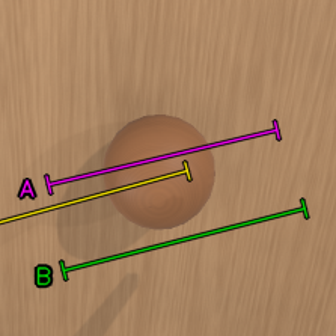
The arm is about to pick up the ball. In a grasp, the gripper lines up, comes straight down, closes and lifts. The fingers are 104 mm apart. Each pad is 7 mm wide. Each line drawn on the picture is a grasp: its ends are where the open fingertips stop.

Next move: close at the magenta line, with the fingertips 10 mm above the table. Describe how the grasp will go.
It's held firmly, and lifts cleanly.
